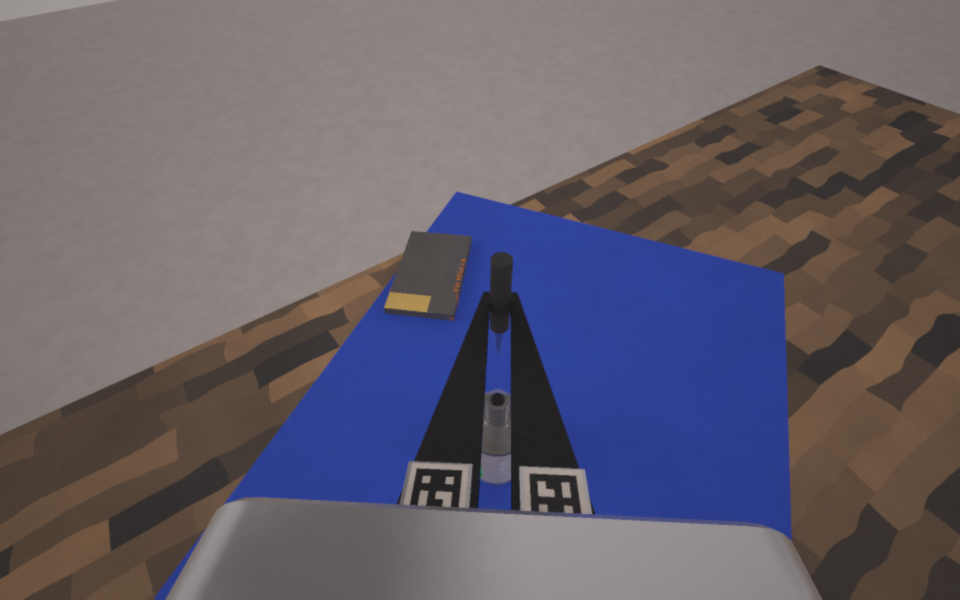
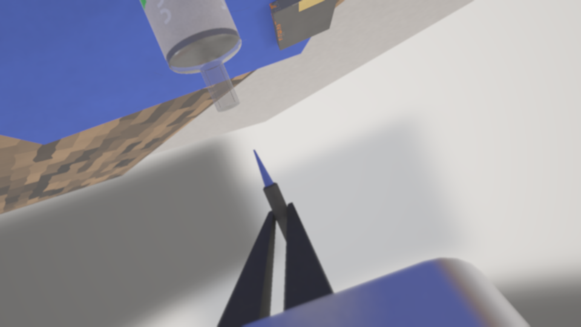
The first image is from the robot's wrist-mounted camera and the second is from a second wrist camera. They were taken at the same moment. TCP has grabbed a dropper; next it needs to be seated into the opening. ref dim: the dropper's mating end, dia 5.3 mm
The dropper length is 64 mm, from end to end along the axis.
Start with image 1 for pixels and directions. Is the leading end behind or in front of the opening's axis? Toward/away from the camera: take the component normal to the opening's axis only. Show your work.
Image 1: leading end at (498, 353), opening at (497, 399)
Image 2: leading end at (253, 149), opening at (228, 107)
Let g be the gap along the axis, d the offset away from image 1's camera, and s the offset to the right in image 1
s ≈ -0.2 mm
In image 1 it looks 22.0 mm out along the axis: 0.43 g + 0.9 d = 22.0
In image 2 it looks 25.7 mm out along the axis: 0.98 g + 0.2 d + 0.05 s = 25.7
Solving: g = 23.5 mm, d = 13.2 mm
=> behind

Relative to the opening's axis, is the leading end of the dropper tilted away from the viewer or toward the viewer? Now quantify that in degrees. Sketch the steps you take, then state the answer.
If it were straight, the dropper would be seen about 31° from end-on
It's seen about 35° from end-on
Its rear end leans 35 - 31 = 4° away from the viewer, so its leading end points toward the viewer
=> toward, 4°
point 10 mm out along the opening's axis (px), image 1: (497, 390)
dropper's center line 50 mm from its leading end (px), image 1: (500, 282)
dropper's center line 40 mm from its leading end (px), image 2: (283, 216)
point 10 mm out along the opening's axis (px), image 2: (236, 125)
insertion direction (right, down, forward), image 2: [-0.39, -0.92, -0.03]
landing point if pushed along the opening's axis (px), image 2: (236, 109)
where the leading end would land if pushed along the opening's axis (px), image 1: (497, 376)

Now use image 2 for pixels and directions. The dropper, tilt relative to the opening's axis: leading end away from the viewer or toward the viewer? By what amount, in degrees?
toward, 3°
